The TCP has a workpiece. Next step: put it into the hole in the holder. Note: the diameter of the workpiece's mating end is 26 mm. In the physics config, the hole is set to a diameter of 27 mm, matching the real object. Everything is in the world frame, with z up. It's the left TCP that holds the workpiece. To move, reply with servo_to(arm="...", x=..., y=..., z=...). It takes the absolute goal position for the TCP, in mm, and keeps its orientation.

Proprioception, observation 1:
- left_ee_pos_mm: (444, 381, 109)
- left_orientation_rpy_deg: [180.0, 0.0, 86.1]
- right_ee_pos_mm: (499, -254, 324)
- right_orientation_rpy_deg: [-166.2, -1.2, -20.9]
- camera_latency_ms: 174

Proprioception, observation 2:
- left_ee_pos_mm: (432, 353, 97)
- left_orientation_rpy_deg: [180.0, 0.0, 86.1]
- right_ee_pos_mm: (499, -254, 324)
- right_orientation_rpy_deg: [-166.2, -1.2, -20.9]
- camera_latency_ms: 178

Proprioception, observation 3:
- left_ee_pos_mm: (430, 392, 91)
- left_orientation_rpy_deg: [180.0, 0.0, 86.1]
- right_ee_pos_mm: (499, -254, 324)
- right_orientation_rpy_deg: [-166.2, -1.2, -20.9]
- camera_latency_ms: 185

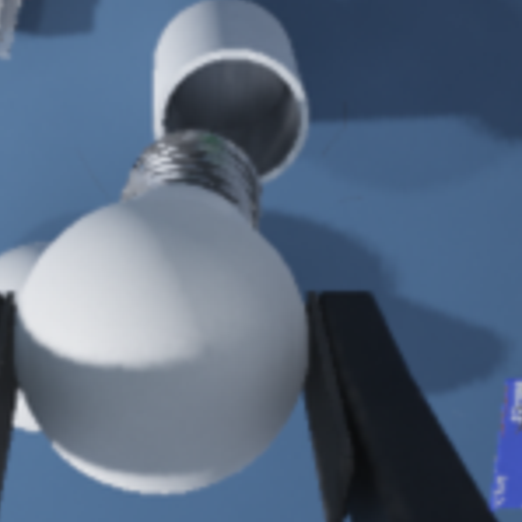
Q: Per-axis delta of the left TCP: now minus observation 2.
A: (-2, 39, -6)
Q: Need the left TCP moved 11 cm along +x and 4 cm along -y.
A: servo_to(arm="left", x=540, y=352, z=91)
